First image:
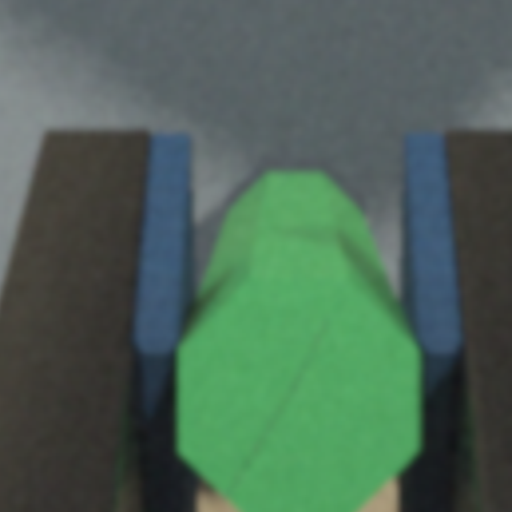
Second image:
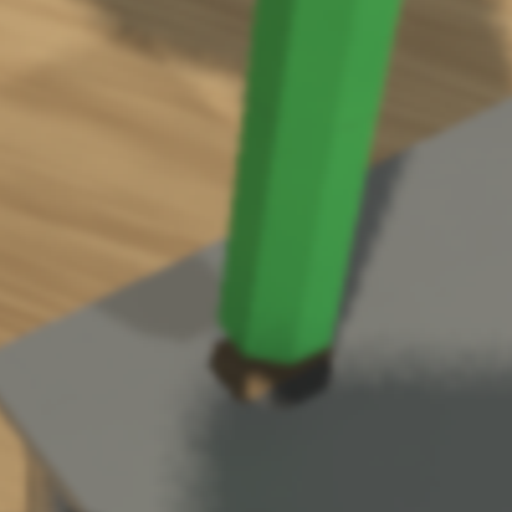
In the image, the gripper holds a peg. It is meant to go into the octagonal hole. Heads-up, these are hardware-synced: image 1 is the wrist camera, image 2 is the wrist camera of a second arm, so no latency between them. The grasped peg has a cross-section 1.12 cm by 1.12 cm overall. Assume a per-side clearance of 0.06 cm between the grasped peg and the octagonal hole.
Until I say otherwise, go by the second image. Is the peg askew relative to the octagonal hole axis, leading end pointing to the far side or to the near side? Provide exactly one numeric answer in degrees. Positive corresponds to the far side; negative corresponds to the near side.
0

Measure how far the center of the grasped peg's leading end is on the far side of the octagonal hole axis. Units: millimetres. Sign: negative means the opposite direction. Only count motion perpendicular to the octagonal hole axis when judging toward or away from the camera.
0
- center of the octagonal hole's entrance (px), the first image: [294, 230]
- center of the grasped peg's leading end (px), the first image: [294, 239]
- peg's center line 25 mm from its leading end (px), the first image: [295, 269]
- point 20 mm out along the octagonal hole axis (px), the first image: [294, 251]
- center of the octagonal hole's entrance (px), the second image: [271, 357]
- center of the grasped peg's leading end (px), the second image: [276, 315]
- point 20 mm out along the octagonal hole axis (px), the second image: [293, 224]
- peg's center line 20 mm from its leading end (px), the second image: [299, 173]
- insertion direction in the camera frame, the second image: [-0.03, 0.60, 0.80]
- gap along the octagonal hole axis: 7 mm
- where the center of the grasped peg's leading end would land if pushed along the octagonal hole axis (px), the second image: [270, 356]
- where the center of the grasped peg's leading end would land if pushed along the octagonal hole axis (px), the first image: [295, 232]
